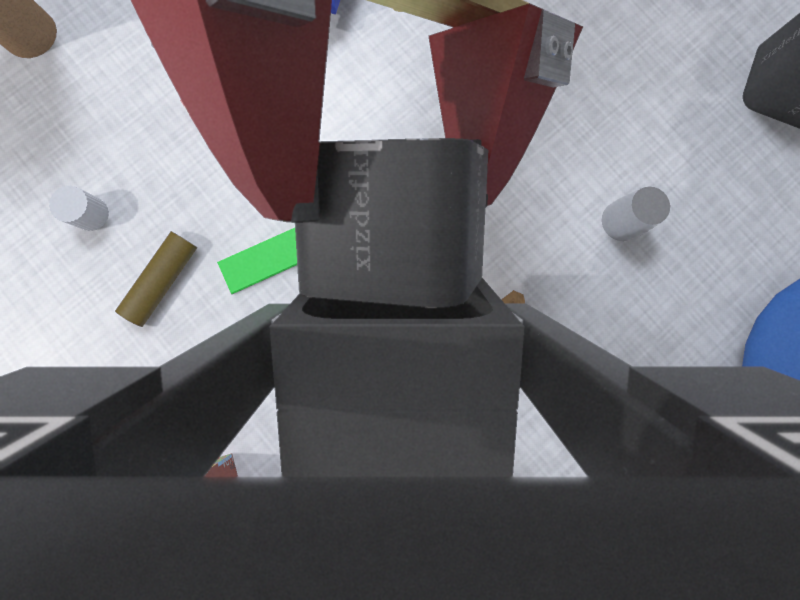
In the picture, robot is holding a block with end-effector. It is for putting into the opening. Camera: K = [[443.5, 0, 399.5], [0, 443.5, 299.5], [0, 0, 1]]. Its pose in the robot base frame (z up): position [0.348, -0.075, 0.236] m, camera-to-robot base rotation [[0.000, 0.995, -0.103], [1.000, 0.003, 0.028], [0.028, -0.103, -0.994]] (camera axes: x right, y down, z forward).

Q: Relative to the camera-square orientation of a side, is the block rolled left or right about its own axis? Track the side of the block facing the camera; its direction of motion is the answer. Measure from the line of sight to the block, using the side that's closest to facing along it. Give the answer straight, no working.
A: left
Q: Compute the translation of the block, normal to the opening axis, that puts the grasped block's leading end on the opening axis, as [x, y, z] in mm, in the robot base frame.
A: [-0.9, 0.2, -2.3]
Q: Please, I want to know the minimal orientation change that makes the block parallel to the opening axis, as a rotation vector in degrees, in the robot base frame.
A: [0, 0, 0]
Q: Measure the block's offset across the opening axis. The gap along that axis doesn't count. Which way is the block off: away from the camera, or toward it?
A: toward
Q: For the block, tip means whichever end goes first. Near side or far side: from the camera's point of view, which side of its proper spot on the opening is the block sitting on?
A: Near side
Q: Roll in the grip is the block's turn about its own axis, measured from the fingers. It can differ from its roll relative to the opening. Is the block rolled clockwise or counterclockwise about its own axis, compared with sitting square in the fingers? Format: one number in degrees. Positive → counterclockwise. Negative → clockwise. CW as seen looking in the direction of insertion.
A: 31
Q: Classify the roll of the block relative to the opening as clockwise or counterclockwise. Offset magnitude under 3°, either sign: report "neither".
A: clockwise
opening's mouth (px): (397, 293)
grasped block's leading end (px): (397, 283)
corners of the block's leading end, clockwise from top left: (286, 296), (355, 265), (485, 273), (460, 311)
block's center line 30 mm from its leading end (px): (396, 177)
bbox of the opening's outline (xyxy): [292, 276, 501, 319]
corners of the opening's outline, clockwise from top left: (326, 276), (469, 276), (501, 319), (292, 319)
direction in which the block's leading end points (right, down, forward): [0.00, 0.97, 0.26]
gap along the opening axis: 0.0037 m
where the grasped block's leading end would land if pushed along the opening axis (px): (397, 295)
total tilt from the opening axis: 0°
